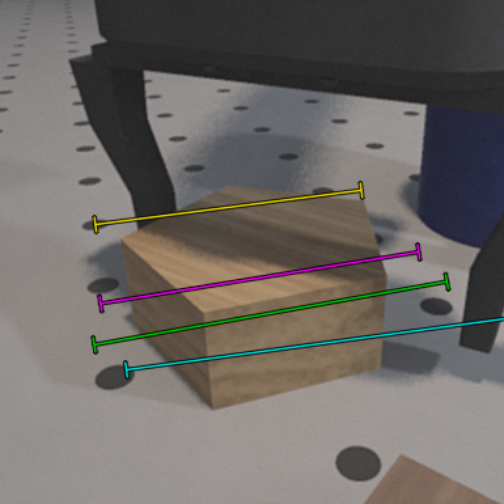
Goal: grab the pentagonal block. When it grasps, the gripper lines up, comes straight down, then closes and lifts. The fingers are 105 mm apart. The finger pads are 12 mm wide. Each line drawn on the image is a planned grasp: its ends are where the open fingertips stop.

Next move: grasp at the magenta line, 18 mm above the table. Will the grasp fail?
No
